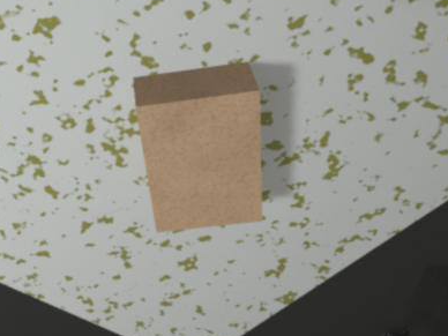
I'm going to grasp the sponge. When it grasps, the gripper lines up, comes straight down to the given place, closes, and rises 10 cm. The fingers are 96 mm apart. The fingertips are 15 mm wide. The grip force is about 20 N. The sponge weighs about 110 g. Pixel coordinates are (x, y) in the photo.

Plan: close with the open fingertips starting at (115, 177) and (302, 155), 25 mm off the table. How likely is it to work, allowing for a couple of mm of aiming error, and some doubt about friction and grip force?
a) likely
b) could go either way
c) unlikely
b
